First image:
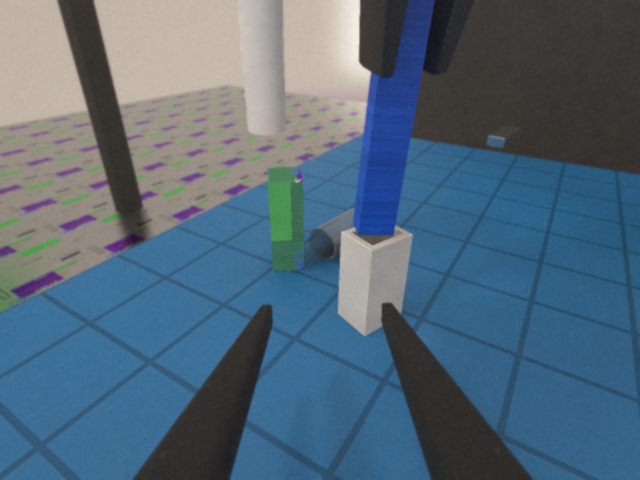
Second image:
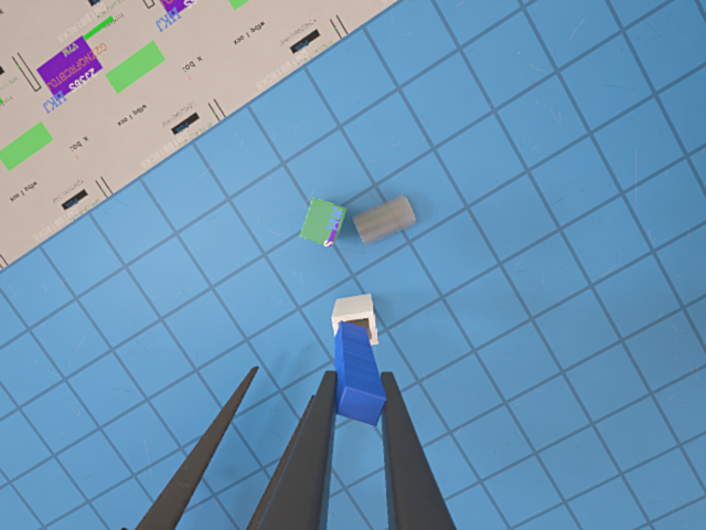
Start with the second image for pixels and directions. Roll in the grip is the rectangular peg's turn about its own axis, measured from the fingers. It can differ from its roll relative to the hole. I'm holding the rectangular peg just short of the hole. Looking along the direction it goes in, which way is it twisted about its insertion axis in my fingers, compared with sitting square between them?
Clockwise

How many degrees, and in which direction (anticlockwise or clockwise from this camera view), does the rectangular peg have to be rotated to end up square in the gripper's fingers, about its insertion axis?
18°, anticlockwise

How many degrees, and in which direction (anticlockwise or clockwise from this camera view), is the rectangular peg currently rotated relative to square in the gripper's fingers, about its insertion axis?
18°, clockwise

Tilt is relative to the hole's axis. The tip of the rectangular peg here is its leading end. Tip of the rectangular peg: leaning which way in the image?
Left

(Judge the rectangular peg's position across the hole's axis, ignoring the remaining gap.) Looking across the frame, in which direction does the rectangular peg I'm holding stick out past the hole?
To the left.

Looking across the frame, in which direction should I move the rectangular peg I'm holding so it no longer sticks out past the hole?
To the right.

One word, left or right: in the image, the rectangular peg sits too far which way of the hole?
left

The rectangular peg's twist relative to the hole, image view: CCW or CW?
CW
